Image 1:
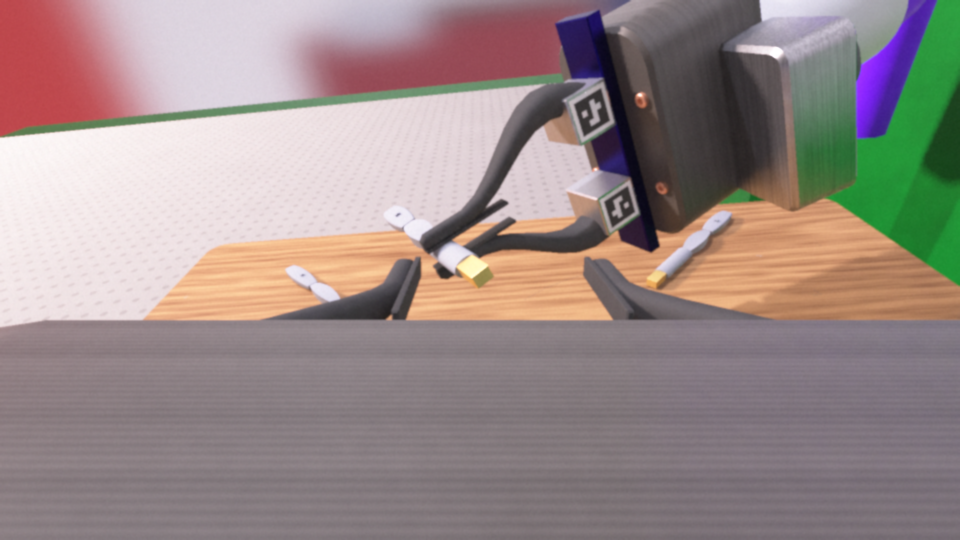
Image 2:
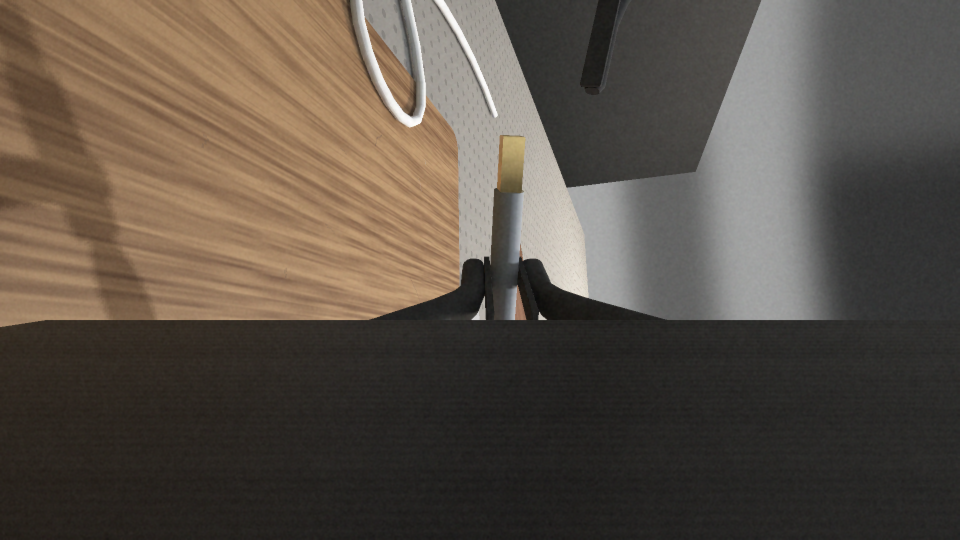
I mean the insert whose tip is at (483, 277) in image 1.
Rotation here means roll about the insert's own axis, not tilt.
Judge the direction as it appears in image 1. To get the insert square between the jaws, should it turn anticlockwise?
no
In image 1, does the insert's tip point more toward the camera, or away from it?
toward
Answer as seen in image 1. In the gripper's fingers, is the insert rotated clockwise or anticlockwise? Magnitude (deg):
4° anticlockwise
